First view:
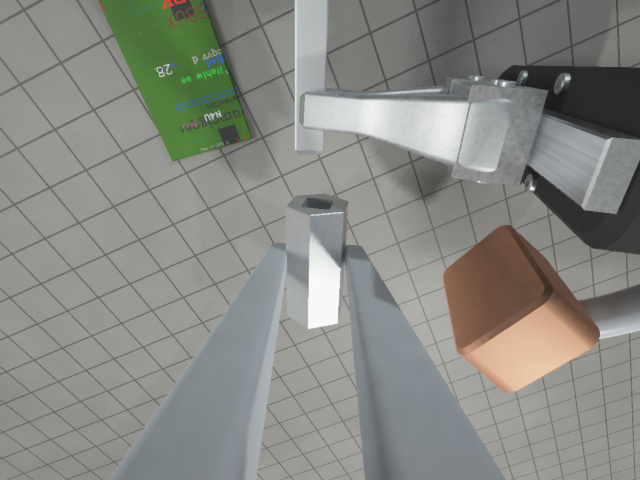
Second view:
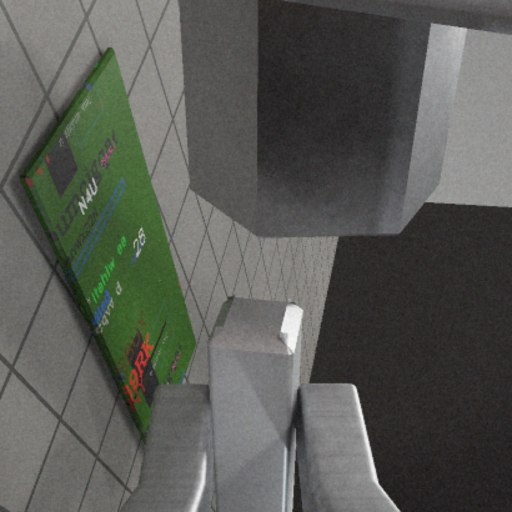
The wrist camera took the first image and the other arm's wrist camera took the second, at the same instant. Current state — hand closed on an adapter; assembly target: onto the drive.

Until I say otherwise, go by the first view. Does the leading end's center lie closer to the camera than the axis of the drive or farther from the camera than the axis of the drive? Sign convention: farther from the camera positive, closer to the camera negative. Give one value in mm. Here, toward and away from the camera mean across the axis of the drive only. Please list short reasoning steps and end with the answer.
The first view: leading end at (317, 203), drive at (309, 152)
The second view: leading end at (314, 189), drive at (256, 314)
Let g be the gap along the axis, d the offset away from the first view's camera, and s the offset to the right in the first view
s ≈ 3.2 mm
In the first view it looks 16.9 mm out along the axis: 0.98 g - 0.22 d = 16.9
In the second view it looks 5.2 mm across the axis (right is positive): -0.98 d - 0.18 s = 5.2
Solving: g = 15.9 mm, d = -5.9 mm
Answer: -5.9
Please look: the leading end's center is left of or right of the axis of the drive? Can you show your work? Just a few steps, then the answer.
Leading end at (317, 203), drive at (309, 152)
Gap along the axis ≈ 16.0 mm
Pushed straight on, it lands at (319, 156)
Its miss has a component of 9.7 px right
Scale that way ≈ 3.04 px/mm
Offset = 9.7 / 3.04 = 3.2 mm
Answer: right
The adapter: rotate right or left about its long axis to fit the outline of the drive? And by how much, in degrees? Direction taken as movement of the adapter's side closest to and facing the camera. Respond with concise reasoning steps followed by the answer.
Across its leading end, its midline runs from (290, 200) to (346, 206)
Matched to the drive, that would run from (289, 202) to (346, 204)
So it's rolled about 12° left
Answer: right, 12°
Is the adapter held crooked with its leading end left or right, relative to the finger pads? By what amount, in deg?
0°
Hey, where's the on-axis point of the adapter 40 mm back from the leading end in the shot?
(315, 301)
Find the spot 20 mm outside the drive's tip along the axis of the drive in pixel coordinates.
(308, 208)
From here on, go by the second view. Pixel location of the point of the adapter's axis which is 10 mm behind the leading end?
(321, 71)
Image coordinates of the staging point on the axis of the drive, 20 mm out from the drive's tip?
(256, 130)
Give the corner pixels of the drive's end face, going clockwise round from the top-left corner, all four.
(228, 293), (295, 298), (287, 337), (214, 330)
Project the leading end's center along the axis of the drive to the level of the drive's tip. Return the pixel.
(306, 335)
